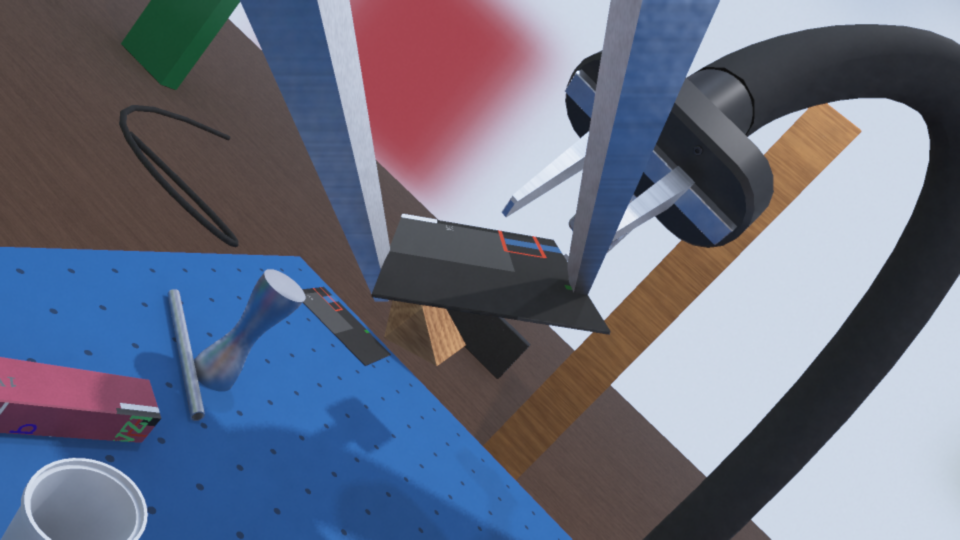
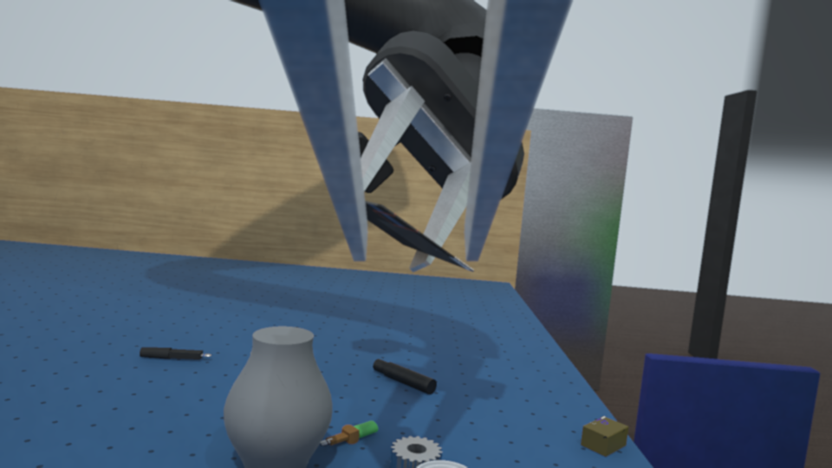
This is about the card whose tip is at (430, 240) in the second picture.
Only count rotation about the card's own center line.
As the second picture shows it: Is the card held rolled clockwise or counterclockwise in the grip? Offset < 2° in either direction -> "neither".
Counterclockwise
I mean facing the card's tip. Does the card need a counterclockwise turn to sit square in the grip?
No
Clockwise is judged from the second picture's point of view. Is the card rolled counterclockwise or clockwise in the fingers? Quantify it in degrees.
Counterclockwise, 10.4°
